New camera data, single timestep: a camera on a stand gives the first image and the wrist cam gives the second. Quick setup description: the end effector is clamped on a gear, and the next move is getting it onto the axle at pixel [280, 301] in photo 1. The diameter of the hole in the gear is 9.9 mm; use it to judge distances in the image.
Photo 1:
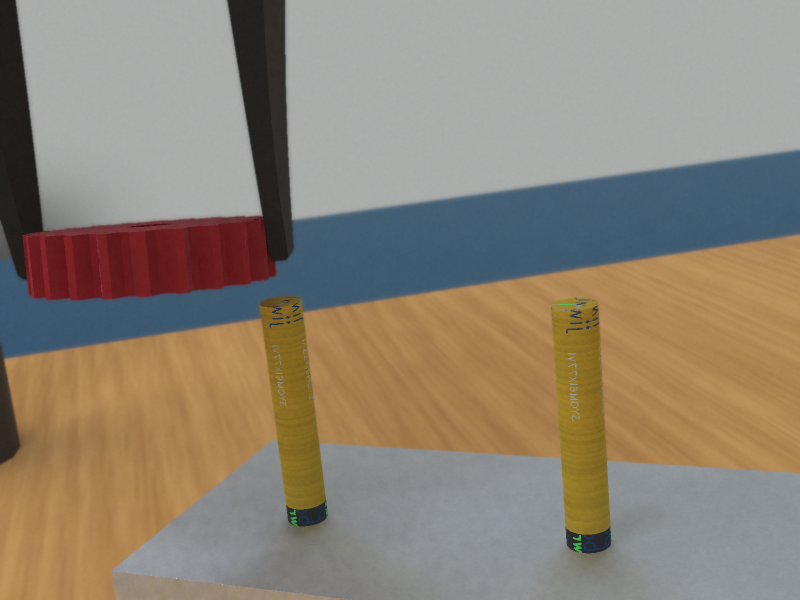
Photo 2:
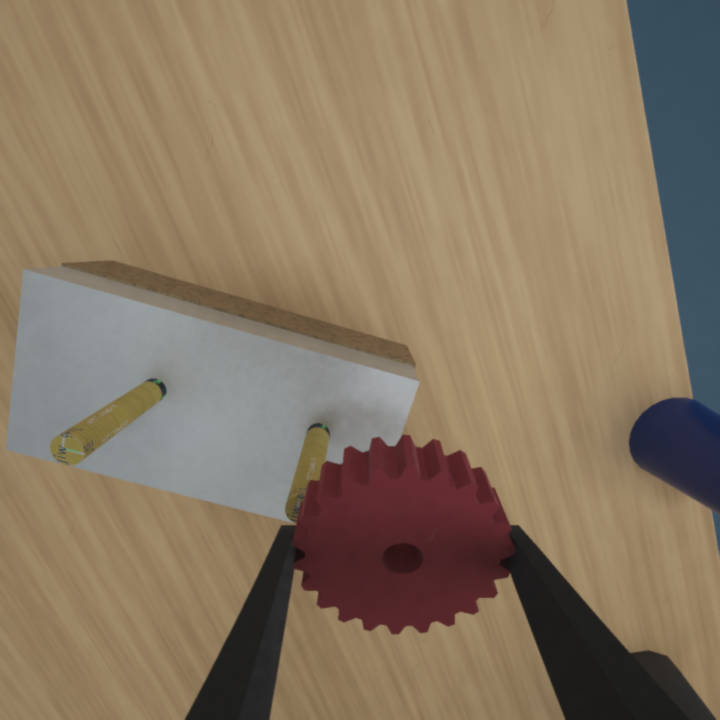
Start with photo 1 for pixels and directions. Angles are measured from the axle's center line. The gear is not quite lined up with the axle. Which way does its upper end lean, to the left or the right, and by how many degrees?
To the right, 3°
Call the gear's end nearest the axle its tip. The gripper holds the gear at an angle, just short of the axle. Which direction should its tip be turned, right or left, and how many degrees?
Right, 3 degrees
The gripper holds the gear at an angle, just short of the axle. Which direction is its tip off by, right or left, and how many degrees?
Left, 3 degrees
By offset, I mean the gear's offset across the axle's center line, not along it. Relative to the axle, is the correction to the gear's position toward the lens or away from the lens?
Toward the lens
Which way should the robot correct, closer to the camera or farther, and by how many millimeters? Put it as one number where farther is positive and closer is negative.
-6.4 mm
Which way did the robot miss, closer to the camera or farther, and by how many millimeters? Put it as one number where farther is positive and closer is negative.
+6.4 mm
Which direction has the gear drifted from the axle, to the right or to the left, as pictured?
It has drifted to the left.
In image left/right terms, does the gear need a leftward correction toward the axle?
No
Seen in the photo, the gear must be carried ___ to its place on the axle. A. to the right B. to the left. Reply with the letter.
A
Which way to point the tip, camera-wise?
Away from the camera.
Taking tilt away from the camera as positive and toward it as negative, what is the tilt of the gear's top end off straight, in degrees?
+7°
